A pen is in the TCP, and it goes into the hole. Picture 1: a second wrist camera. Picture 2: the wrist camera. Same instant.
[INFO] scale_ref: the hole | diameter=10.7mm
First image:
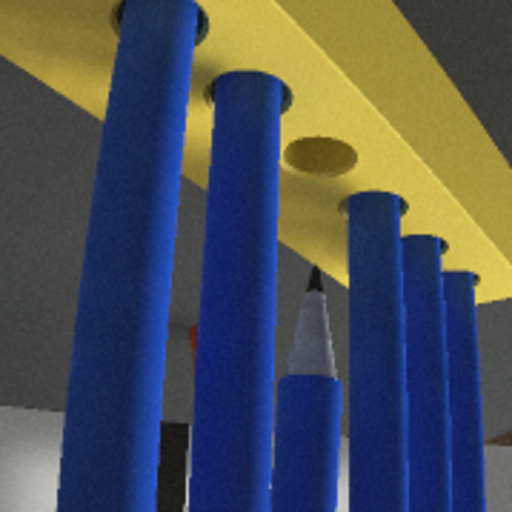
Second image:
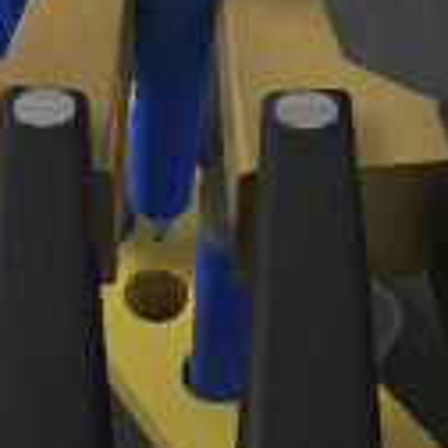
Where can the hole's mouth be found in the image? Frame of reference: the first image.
(318, 158)
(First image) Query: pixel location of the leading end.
(315, 266)
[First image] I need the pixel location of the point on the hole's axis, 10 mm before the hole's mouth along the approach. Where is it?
(318, 216)
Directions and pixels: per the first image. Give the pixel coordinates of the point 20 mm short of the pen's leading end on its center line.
(309, 398)
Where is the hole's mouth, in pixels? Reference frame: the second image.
(158, 294)
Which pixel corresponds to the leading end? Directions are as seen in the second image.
(158, 240)
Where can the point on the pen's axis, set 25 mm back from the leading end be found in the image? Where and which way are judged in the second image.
(163, 174)
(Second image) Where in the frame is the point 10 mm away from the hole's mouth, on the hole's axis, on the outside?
(157, 275)
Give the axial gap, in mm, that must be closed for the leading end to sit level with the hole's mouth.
16.1 mm
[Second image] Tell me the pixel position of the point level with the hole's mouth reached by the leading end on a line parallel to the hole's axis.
(159, 274)
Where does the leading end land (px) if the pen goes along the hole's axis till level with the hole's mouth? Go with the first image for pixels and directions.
(316, 172)
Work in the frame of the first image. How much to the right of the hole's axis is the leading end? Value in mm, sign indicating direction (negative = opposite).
-0.3
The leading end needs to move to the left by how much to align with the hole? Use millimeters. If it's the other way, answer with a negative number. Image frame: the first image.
-0.3
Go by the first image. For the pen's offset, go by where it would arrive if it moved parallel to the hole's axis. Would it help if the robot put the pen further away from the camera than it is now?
No
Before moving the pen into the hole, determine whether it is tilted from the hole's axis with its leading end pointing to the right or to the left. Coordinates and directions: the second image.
Left
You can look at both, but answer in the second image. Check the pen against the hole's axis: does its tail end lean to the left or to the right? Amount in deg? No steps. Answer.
2° right
